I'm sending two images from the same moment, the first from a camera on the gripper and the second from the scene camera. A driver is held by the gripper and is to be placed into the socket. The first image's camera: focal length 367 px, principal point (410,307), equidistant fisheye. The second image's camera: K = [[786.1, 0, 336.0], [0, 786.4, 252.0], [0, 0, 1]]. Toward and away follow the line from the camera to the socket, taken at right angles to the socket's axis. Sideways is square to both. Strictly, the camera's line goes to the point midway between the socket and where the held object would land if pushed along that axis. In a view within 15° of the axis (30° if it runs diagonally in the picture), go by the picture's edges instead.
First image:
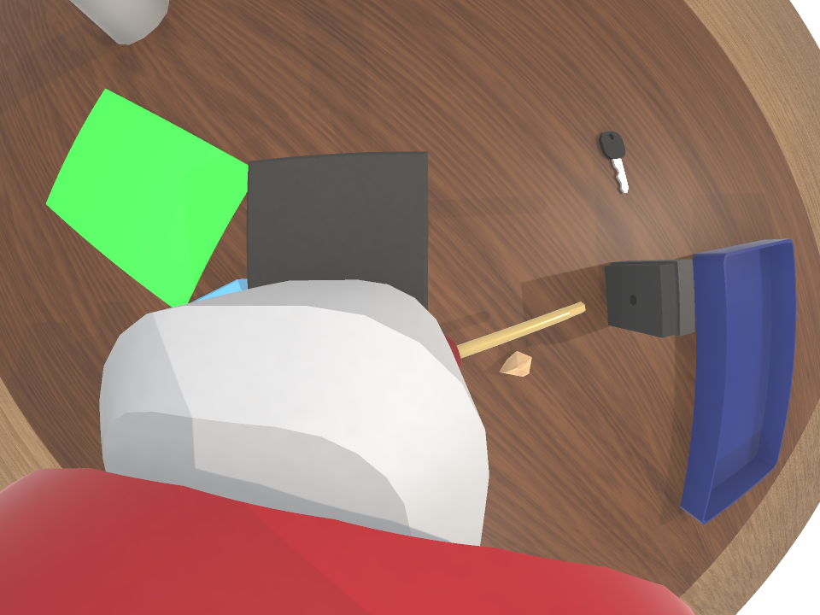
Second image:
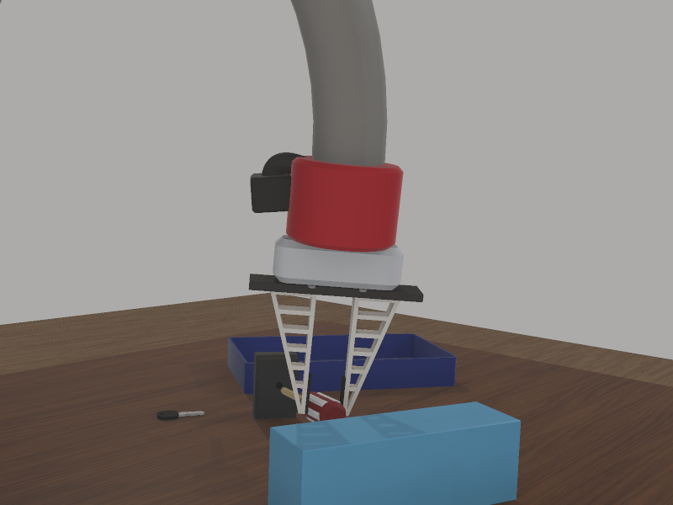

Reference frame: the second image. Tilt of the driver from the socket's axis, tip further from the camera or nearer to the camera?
Further

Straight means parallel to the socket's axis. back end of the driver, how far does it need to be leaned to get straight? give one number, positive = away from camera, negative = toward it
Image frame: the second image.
+2°

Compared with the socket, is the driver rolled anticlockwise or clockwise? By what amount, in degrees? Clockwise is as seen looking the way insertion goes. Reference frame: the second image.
Unclear from this view: probably between 27 deg clockwise and 6 deg anticlockwise. I'd look again from closer, or from another side.

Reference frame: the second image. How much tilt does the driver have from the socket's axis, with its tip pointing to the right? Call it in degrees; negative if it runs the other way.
-10

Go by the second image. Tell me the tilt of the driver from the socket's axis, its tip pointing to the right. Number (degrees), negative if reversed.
-10

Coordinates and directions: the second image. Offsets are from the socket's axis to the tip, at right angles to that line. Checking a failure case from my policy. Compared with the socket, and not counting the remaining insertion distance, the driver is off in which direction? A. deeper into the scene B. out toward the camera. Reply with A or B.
B

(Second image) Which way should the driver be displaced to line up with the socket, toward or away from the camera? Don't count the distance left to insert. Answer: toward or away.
away
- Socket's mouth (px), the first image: (633,299)
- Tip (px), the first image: (582,306)
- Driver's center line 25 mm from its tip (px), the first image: (539,323)
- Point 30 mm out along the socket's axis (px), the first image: (587,307)
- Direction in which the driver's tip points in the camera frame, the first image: [0.94, -0.28, 0.19]
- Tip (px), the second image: (283,390)
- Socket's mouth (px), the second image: (279,385)
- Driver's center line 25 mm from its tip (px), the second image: (293,395)
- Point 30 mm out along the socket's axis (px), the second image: (284,394)
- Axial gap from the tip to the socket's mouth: 36 mm
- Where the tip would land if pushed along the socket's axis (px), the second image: (277,379)
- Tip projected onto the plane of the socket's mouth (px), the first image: (639,297)

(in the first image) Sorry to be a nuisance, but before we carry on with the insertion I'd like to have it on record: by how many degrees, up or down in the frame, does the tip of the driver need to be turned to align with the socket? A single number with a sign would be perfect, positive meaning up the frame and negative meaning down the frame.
-9°

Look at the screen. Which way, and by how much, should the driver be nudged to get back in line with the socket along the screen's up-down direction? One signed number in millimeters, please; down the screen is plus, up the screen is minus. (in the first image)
+1 mm

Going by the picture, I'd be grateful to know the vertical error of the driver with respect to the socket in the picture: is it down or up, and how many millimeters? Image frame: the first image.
Up, 1 mm
